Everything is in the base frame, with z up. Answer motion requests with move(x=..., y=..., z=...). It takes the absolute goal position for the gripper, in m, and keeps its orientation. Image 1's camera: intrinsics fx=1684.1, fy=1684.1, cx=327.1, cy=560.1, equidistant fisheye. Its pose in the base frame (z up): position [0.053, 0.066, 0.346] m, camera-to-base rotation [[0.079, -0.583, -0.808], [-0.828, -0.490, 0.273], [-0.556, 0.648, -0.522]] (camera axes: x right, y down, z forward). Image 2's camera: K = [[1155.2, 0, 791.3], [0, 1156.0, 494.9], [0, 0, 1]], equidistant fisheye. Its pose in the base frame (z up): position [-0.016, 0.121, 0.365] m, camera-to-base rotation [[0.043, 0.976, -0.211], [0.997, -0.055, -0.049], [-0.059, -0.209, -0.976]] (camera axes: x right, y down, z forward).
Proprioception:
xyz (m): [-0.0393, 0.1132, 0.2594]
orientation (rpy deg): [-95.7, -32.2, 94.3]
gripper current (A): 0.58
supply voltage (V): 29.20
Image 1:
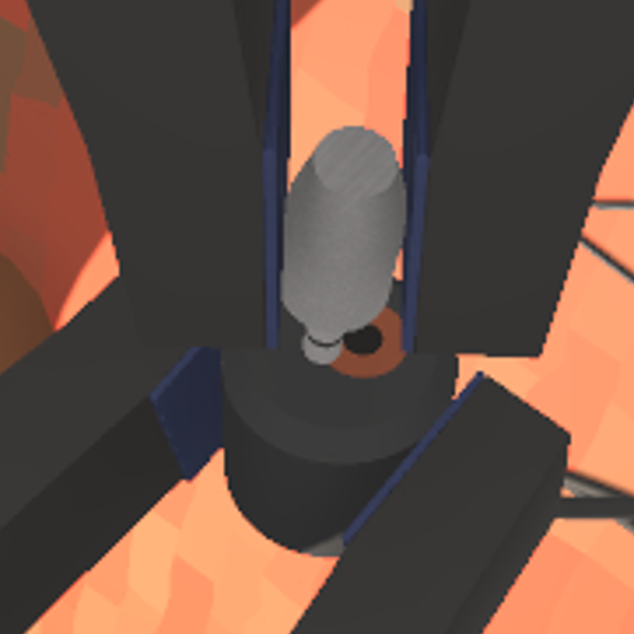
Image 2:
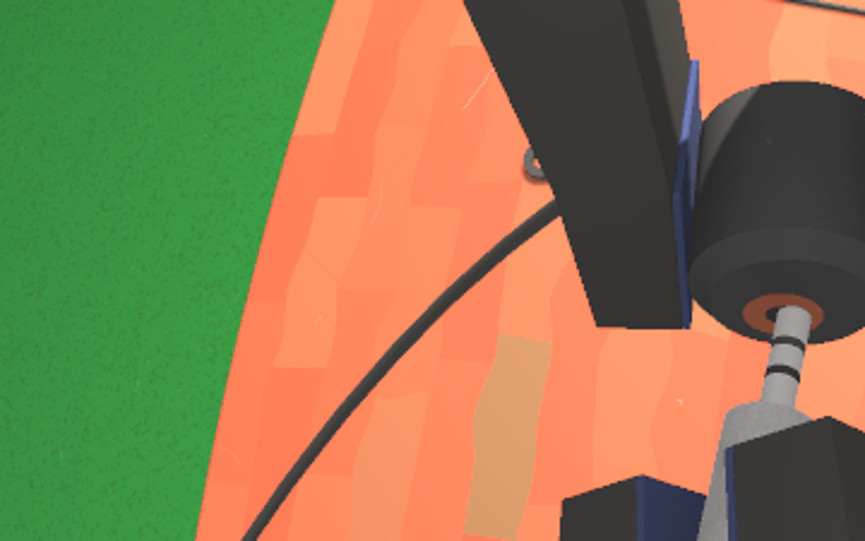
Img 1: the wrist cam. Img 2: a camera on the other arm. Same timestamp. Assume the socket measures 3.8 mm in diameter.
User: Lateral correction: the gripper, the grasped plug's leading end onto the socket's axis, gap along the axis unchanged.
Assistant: move(x=-0.0387, y=0.1116, z=0.2549)
